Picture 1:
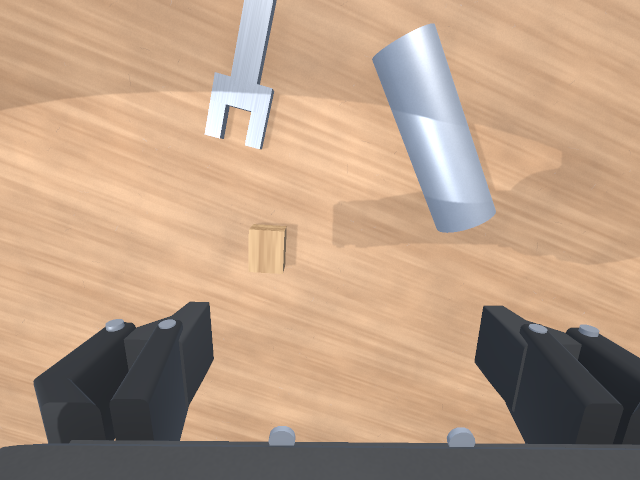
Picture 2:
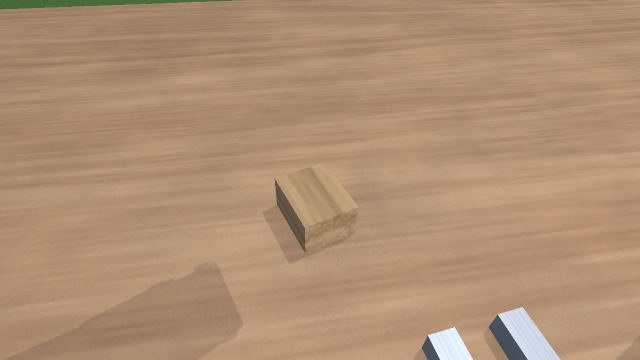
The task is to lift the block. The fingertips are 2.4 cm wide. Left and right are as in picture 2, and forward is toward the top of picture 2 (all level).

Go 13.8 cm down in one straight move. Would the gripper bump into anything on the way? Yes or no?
Yes
